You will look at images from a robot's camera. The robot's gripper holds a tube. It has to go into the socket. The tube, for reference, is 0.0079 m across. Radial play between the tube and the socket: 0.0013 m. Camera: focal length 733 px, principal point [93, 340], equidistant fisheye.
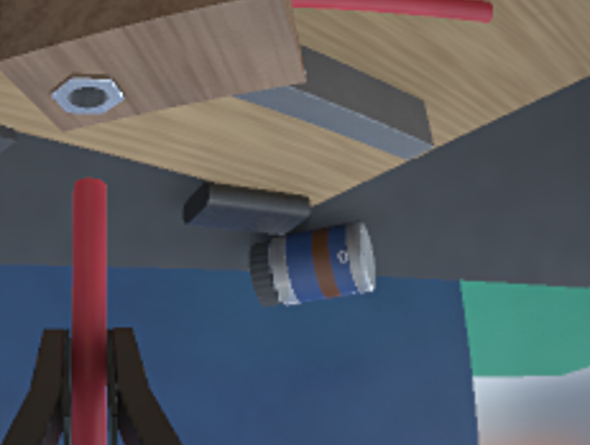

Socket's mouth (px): [88, 97]
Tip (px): [89, 185]
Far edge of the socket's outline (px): [88, 108]
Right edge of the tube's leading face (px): [105, 185]
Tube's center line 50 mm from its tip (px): [88, 386]
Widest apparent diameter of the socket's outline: 40 px
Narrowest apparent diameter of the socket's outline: 21 px
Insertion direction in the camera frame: [-0.02, -0.97, 0.23]
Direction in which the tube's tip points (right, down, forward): [0.00, -0.97, 0.24]
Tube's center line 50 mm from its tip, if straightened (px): [93, 386]
